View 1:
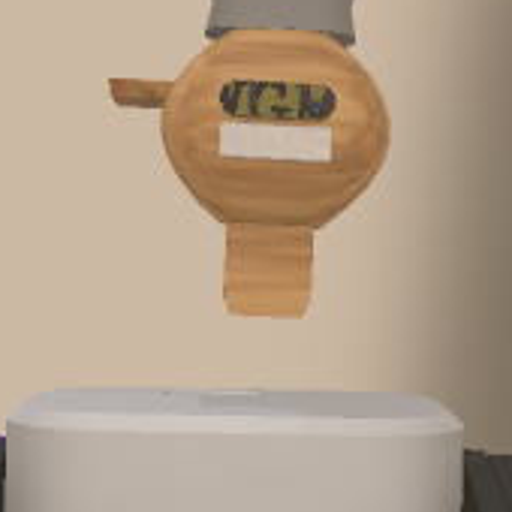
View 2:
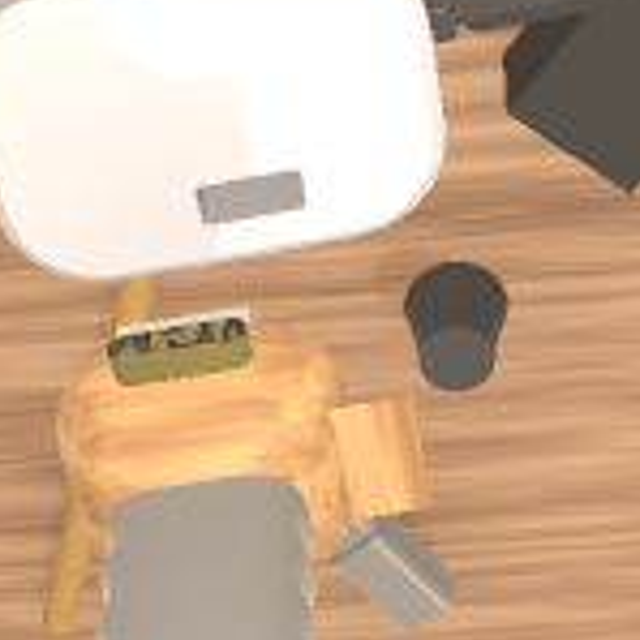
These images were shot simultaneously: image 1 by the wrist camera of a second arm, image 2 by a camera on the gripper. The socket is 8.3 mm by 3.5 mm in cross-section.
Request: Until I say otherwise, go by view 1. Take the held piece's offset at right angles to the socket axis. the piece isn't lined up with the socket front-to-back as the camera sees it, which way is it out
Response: back, away from the camera
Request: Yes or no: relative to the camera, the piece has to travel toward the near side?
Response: Yes
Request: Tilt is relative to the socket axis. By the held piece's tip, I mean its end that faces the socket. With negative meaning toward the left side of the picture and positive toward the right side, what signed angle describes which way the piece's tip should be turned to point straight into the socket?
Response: +2°
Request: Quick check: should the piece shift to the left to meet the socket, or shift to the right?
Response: It should shift to the left.
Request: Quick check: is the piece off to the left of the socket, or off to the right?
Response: It's off to the right.
